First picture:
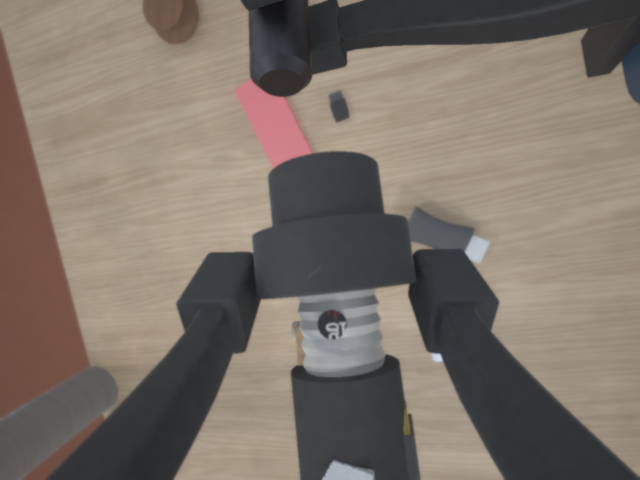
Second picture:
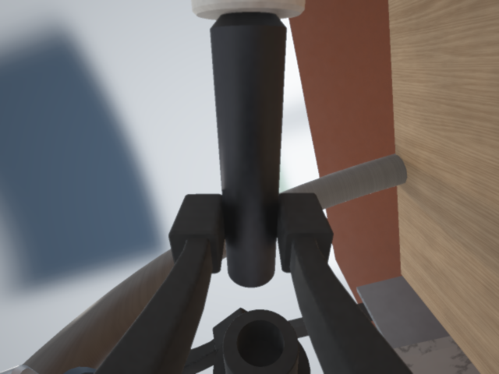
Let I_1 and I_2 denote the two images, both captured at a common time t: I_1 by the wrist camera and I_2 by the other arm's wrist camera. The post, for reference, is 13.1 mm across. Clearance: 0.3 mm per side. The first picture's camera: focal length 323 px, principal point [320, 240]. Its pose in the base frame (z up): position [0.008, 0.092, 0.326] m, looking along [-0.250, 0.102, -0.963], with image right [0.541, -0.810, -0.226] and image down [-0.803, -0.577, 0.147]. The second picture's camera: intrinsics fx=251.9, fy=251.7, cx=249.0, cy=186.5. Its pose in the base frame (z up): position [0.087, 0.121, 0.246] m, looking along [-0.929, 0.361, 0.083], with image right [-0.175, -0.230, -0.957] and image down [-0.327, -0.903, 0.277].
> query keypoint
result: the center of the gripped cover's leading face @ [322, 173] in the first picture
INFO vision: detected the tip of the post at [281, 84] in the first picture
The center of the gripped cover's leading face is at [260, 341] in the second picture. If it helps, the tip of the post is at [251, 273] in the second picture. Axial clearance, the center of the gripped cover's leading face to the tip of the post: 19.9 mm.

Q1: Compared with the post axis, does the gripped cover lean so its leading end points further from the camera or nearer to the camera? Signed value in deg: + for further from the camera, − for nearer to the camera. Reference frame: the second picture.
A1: 3

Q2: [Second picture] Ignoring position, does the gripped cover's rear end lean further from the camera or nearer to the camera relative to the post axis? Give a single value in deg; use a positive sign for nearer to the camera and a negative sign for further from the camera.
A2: 3

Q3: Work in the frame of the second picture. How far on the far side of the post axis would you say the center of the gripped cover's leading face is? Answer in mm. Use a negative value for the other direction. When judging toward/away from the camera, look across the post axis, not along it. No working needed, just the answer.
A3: -7

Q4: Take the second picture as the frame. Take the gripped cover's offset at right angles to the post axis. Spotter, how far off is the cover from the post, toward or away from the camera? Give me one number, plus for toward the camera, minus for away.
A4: +7 mm

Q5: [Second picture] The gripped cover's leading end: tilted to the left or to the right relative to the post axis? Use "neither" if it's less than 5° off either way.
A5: neither

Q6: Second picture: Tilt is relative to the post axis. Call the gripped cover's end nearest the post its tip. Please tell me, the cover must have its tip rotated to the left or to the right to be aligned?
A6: To the right.
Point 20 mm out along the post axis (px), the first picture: [285, 175]
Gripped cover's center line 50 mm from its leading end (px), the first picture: [352, 436]
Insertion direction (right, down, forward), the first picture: [-0.05, -0.99, 0.14]
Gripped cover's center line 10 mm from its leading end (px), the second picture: [261, 362]
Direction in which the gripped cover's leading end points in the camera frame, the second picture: [-0.04, -0.90, -0.43]
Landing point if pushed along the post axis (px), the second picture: [261, 295]
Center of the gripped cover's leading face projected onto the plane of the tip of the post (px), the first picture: [317, 82]

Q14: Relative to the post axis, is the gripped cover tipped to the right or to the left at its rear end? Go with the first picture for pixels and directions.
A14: Right

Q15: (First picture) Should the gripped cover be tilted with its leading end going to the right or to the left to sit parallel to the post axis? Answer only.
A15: Right

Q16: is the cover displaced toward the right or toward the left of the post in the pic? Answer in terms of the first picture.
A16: toward the right

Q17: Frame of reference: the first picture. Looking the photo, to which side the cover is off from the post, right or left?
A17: Right
